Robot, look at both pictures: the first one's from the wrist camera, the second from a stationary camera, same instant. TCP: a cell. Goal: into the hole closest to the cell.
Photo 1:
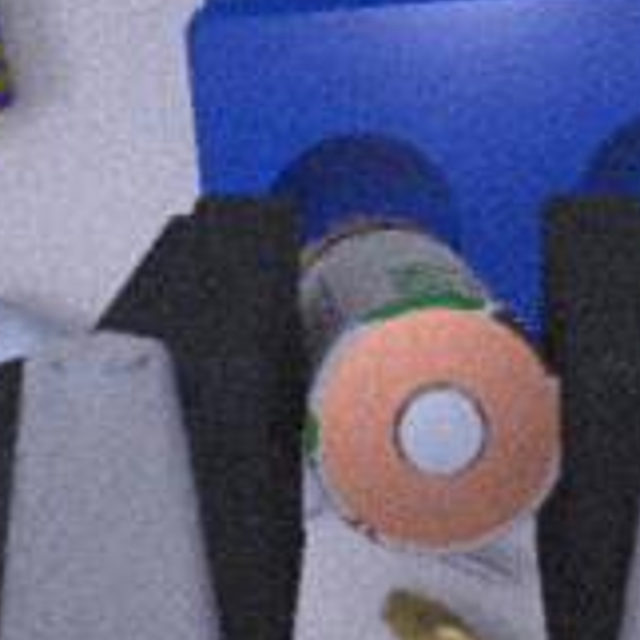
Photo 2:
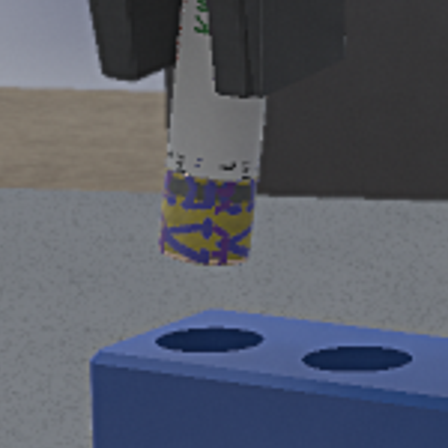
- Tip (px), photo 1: [375, 304]
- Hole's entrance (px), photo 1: [361, 231]
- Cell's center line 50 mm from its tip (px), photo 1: [438, 427]
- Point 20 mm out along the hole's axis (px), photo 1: [346, 274]
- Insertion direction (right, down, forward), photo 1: [0.03, -0.14, 0.99]
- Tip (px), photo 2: [203, 255]
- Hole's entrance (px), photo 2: [209, 340]
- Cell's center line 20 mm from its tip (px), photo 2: [216, 129]
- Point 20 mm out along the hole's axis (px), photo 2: [205, 215]
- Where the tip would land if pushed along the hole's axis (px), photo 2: [206, 345]
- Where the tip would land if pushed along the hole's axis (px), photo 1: [384, 271]

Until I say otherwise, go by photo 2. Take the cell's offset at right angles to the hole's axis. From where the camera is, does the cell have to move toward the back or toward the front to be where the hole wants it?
back

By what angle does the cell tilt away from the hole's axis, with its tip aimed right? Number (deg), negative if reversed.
-7.5

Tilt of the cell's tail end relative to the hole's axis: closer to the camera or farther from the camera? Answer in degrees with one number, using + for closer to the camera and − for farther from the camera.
1.2

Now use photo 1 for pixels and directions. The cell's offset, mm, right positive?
2 mm

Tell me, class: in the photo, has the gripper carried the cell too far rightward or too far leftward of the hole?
It has carried it too far rightward.
